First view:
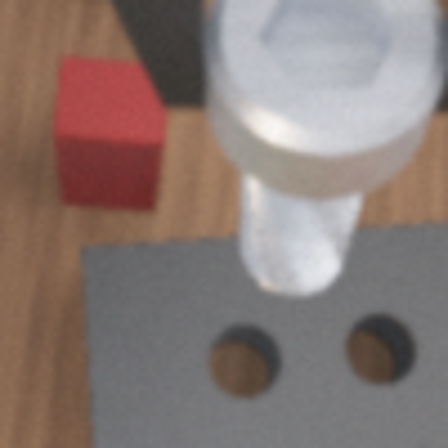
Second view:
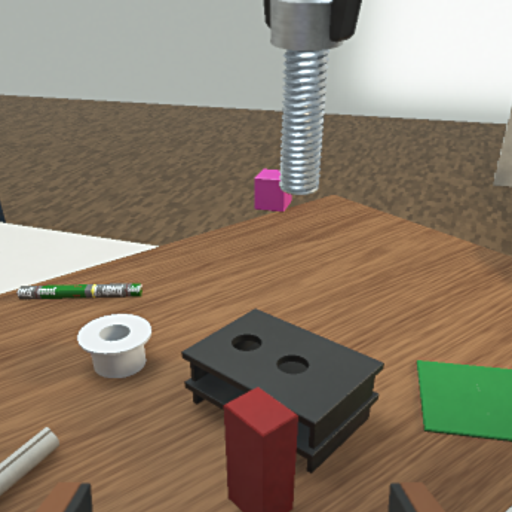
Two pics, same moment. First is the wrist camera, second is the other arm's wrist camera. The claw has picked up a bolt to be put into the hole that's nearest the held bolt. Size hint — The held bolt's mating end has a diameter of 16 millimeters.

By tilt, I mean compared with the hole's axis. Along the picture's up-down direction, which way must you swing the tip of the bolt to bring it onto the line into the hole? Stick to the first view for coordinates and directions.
Upward
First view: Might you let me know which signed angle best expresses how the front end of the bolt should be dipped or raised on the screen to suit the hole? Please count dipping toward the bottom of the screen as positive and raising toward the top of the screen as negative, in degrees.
-5°
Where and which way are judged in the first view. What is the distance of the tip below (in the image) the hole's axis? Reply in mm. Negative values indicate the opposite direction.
-3.8
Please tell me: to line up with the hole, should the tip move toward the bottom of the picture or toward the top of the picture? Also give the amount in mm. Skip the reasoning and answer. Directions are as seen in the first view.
Down, 3.8 mm
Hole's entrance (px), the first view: (244, 361)
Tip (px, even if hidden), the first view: (292, 245)
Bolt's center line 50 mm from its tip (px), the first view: (316, 103)
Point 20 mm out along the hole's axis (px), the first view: (255, 346)
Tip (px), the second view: (298, 187)
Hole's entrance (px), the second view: (292, 364)
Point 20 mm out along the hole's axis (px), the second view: (294, 330)
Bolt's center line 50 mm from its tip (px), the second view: (306, 47)
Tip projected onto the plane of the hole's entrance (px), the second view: (291, 369)
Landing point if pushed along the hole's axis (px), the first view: (233, 343)
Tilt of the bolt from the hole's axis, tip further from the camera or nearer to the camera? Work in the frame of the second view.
Further
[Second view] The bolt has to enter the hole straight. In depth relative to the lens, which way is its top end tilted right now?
Toward the lens
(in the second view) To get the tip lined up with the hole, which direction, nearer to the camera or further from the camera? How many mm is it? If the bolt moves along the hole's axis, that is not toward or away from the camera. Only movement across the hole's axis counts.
Further, 4.5 mm
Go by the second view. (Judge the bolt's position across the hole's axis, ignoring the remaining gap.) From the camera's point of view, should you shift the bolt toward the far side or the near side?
The far side
